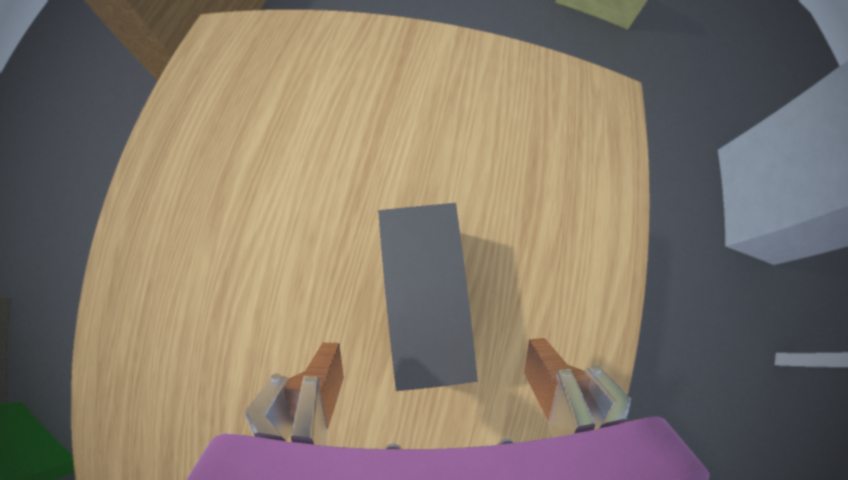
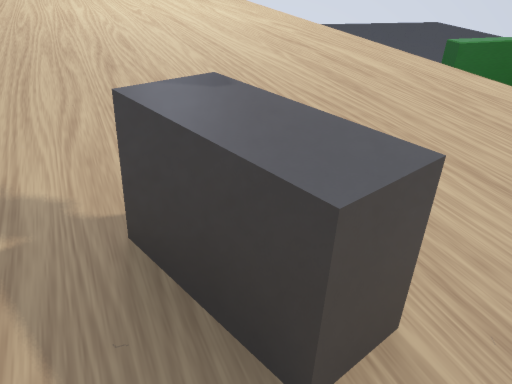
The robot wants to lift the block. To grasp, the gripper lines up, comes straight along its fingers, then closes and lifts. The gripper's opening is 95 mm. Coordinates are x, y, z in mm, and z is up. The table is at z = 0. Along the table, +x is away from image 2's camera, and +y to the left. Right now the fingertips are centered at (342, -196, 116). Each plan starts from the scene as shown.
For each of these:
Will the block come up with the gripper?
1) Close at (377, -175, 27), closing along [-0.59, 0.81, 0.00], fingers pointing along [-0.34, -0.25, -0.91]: No.
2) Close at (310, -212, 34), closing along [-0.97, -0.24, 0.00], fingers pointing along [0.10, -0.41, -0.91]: No.
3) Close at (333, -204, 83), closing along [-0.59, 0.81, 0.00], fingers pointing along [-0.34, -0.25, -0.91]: No.
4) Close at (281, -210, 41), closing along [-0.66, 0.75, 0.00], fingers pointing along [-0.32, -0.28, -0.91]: No.
